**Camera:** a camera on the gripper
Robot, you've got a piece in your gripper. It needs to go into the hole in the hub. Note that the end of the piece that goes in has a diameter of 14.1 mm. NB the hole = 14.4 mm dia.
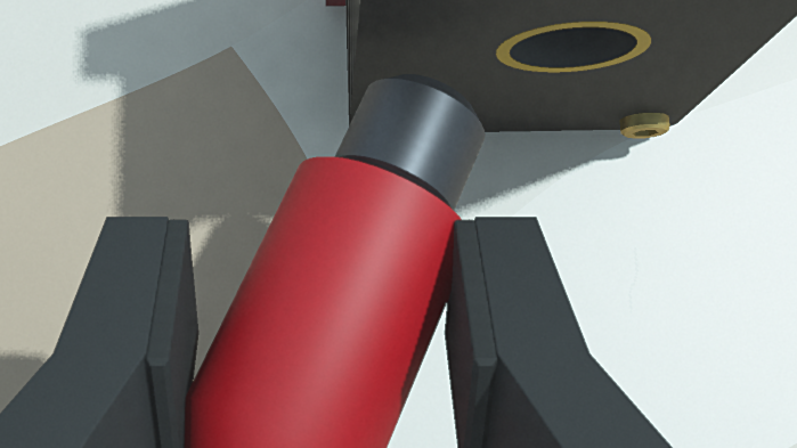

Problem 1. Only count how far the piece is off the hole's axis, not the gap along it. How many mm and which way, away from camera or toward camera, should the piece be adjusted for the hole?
5 mm away from the camera.
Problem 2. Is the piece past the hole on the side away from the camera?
No
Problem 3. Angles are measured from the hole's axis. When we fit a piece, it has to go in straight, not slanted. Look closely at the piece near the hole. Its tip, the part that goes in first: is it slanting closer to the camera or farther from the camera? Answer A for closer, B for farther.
B
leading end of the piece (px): (432, 99)
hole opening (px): (572, 48)
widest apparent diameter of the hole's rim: 128 px
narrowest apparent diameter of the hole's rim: 40 px
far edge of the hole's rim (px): (570, 67)
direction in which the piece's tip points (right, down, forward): [0.41, -0.83, 0.37]
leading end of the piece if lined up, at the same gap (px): (576, 101)
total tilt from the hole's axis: 26.7 deg
